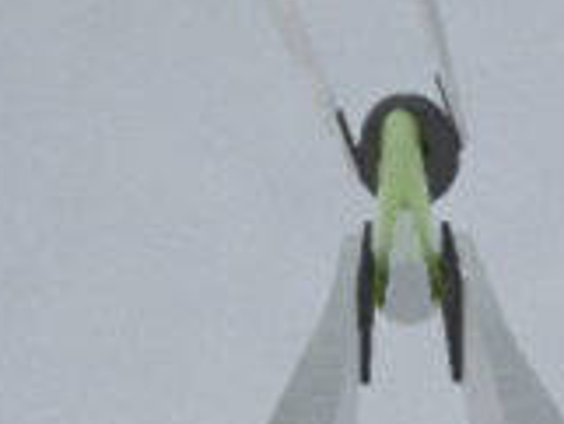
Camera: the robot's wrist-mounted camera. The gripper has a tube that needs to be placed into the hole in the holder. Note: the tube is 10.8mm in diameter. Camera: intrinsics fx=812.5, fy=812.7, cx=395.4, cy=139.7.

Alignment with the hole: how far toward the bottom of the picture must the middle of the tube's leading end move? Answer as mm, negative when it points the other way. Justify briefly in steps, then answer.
Tip at [399, 126], hole at [409, 156]
Gap along the axis ≈ 0.2 mm
Pushed straight in, it lands at [399, 126]
Its miss has a component of 29.9 px toward the top of the picture
Scale that way ≈ 2.95 px/mm
Offset = 29.9 / 2.95 = 10.1 mm
Final answer: 10.1
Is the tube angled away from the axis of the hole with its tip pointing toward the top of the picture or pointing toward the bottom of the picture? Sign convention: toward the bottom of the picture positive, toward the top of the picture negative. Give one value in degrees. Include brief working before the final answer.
Tip at [399, 126]
50 mm back along its center line: [401, 156]
If it were straight, that would be at [401, 159]
The difference has a component of 2.1 px toward the top of the picture
At about 3.61 px/mm, that's 2.1 / 3.61 = 0.6 mm
Its back end leans asin(0.6 / 50) = 1° that way, so its tip points toward the bottom of the picture
Final answer: 1
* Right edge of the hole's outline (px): [432, 156]
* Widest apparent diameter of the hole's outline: 45 px
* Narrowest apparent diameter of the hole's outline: 44 px
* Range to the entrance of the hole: 27.2 cm
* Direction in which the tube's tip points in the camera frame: [0.00, -0.18, 0.98]
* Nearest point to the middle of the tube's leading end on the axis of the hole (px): [409, 156]
